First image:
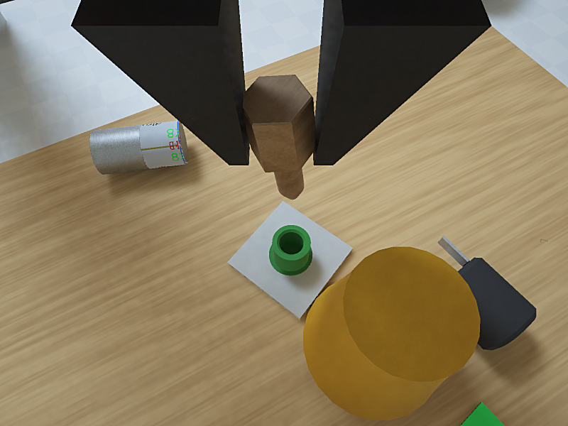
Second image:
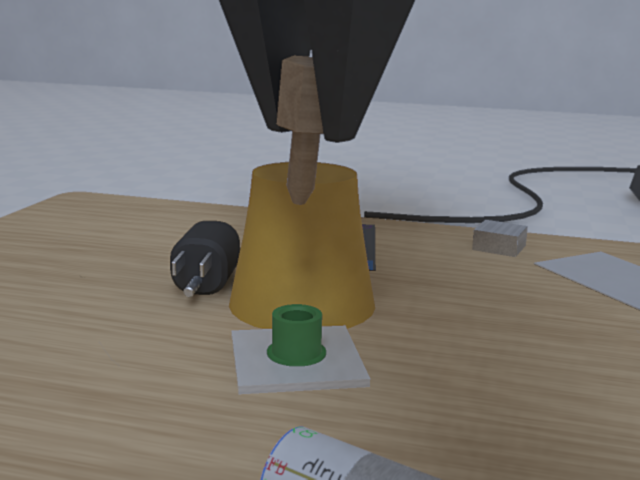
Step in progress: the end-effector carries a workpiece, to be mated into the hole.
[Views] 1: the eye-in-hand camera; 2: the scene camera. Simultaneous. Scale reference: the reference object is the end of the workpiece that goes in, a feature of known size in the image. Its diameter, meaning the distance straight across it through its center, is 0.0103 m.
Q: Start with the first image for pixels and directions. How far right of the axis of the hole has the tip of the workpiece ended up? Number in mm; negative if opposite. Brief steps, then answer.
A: Lower end at (292, 194), hole at (291, 242)
Gap along the axis ≈ 44.5 mm
Pushed straight in, it lands at (290, 240)
Its miss has a component of 1.2 px left
Scale that way ≈ 2.0 px/mm
Offset = 1.2 / 2.0 = 0.6 mm
=> -0.6
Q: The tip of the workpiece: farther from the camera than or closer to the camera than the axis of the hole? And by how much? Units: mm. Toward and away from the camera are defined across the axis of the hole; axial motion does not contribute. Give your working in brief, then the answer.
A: The first image: lower end at (292, 194), hole at (291, 242)
The second image: lower end at (298, 202), hole at (297, 313)
Let g be the gap along the axis, d the offset away from the first image's camera, and s the offset to the right in the first image
s ≈ -0.6 mm
In the first image it looks 18.9 mm out along the axis: 0.41 g + 0.91 d = 18.9
In the second image it looks 40.6 mm out along the axis: 0.92 g - 0.26 d + 0.29 s = 40.6
Solving: g = 44.5 mm, d = 0.7 mm
=> 0.7 mm farther
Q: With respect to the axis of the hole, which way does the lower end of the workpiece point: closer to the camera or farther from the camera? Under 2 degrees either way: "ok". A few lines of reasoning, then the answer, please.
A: If it were straight, the workpiece would be seen about 31° from end-on
It's seen about 32° from end-on
Its top leans 32 - 31 = 1° farther from the camera, so its lower end points closer to the camera
=> ok
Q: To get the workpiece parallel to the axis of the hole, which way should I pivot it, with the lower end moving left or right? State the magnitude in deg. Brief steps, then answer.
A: Lower end at (292, 194)
50 mm back along its center line: (274, 102)
If it were straight, that would be at (297, 102)
The difference has a component of 22.4 px left
At about 3.53 px/mm, that's 22.4 / 3.53 = 6.3 mm
Its top leans asin(6.3 / 50) = 7° that way, so its lower end points right
=> 7 degrees left
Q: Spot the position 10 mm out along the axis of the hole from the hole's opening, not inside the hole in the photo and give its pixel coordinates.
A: (291, 233)
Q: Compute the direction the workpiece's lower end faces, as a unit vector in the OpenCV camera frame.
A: [0.13, 0.48, 0.87]
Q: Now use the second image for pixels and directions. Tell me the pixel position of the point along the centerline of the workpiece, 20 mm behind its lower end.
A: (304, 150)
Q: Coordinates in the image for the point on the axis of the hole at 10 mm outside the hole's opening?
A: (297, 289)
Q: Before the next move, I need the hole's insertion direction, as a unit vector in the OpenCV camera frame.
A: [-0.03, 0.96, 0.29]
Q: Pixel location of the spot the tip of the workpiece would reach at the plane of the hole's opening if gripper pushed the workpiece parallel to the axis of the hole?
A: (296, 314)
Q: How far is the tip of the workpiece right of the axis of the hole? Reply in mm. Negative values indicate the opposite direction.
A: -0.1
